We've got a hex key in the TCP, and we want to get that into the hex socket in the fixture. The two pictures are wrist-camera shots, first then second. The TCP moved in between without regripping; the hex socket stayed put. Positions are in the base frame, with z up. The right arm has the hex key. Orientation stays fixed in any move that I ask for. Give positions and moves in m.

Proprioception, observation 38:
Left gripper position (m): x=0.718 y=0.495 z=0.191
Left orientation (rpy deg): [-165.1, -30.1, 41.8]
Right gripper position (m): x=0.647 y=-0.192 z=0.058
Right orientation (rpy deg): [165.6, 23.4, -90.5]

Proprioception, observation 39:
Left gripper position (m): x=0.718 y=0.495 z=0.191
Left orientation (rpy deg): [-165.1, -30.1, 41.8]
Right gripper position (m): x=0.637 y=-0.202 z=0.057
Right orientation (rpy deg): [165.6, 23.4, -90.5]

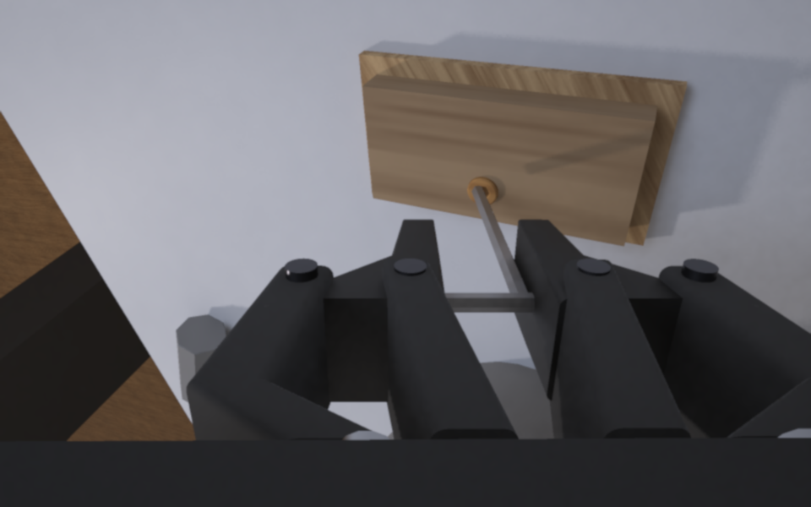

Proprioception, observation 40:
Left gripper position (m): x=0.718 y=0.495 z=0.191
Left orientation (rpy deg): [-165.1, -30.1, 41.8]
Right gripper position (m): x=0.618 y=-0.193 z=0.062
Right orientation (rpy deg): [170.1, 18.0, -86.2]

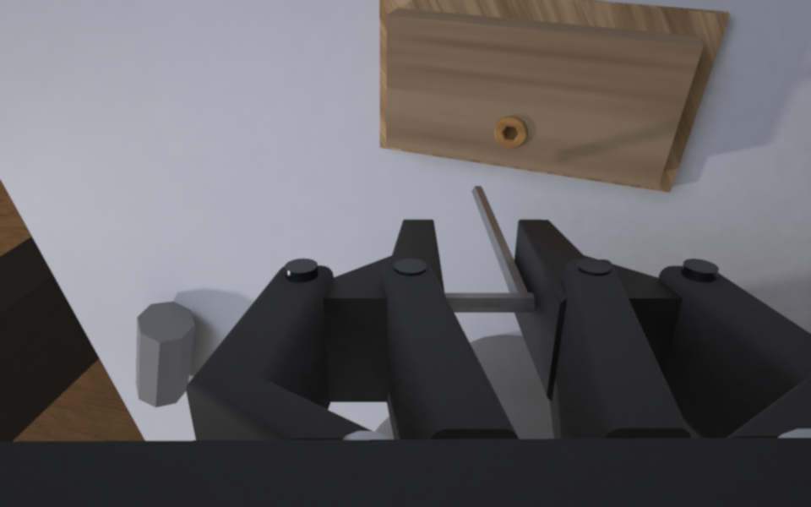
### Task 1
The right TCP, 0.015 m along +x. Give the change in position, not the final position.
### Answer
x=0.015 y=0.000 z=0.000
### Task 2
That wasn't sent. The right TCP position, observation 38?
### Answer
x=0.647 y=-0.192 z=0.058
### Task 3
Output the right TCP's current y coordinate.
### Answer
-0.193 m
